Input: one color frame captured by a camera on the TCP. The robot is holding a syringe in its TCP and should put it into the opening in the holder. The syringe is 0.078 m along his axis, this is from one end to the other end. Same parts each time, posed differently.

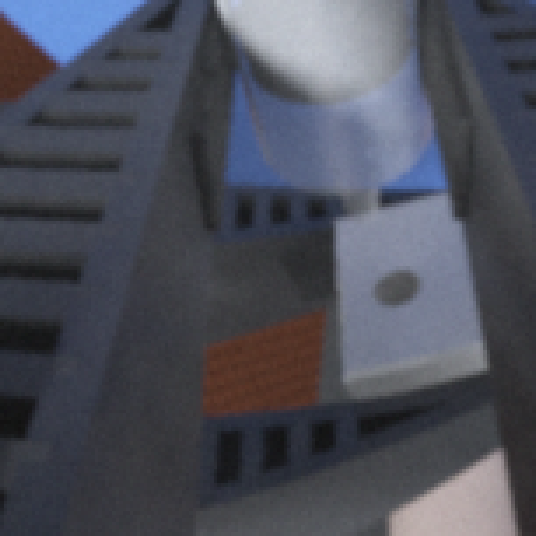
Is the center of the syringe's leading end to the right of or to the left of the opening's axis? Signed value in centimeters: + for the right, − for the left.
-0.04

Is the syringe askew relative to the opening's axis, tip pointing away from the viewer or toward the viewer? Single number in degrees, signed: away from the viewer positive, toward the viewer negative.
+10.2

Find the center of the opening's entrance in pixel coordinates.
[397, 287]

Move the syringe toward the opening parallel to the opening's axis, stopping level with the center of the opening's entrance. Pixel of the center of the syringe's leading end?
[391, 280]

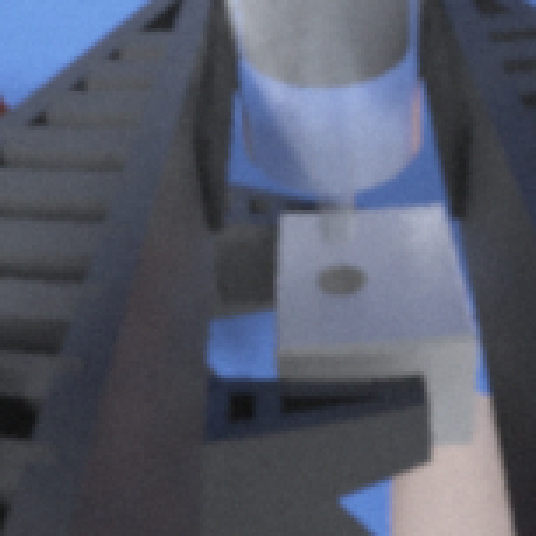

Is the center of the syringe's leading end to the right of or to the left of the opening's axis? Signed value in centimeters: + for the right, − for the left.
-0.01

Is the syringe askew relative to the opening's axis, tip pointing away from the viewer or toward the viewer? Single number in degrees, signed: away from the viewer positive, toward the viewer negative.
+10.2

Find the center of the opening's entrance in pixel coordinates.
[341, 280]

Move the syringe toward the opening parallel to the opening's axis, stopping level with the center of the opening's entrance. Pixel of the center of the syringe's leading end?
[340, 287]

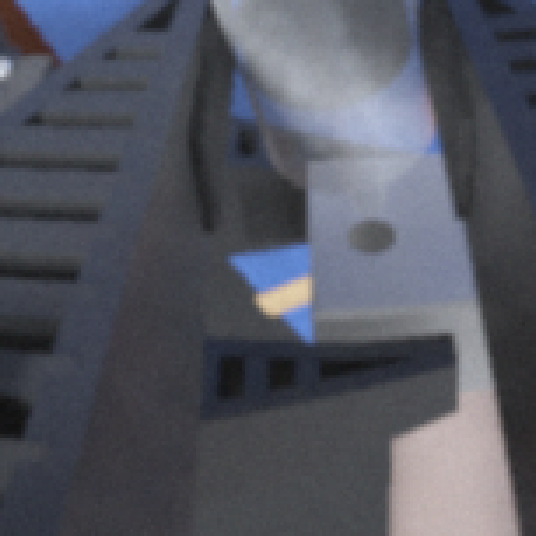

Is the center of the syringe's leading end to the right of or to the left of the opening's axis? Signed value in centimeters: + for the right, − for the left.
0.00

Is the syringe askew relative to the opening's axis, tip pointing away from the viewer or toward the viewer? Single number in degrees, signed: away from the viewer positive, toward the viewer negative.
+11.2

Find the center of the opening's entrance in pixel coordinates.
[371, 236]

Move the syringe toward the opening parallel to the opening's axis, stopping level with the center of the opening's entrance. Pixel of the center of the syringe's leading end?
[371, 237]
